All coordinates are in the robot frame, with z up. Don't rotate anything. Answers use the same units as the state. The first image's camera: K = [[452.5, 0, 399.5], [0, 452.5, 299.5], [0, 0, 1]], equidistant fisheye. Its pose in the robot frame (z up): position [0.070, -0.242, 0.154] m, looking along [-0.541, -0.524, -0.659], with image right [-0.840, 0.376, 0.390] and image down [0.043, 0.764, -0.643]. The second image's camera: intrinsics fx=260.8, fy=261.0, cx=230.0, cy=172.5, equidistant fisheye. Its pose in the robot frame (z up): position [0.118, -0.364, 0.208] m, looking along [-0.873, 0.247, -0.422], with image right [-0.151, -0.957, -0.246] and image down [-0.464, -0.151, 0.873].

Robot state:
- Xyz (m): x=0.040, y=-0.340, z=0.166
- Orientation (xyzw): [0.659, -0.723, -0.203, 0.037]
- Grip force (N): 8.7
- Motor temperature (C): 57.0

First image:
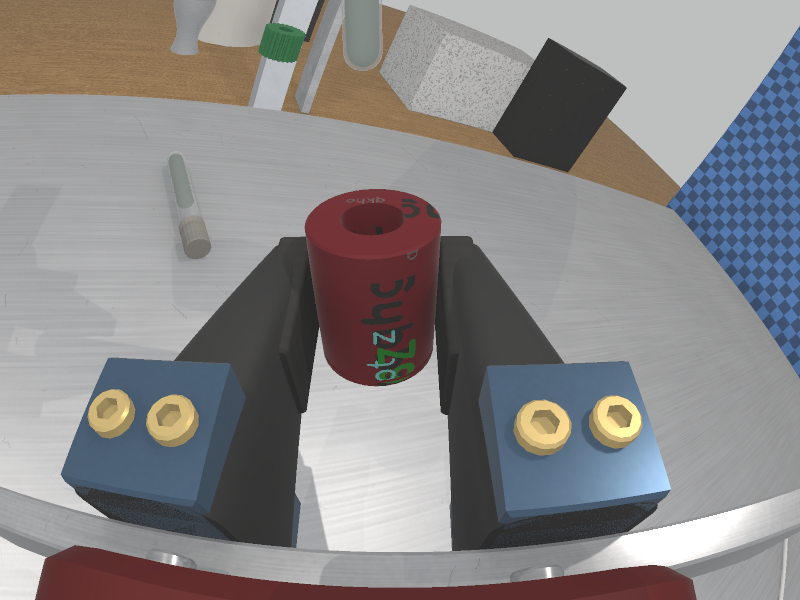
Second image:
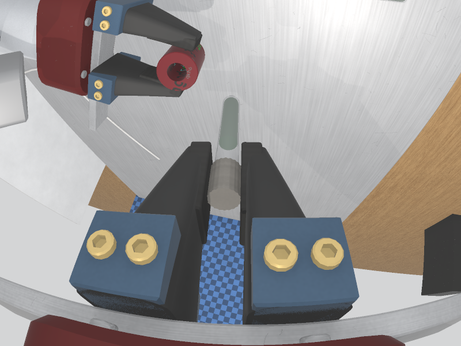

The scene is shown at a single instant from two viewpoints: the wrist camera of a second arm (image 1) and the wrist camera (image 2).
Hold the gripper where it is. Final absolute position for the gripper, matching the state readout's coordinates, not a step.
x=0.040, y=-0.340, z=0.166
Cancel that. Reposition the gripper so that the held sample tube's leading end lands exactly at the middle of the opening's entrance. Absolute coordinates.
x=0.045, y=-0.306, z=0.152
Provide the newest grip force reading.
8.7 N
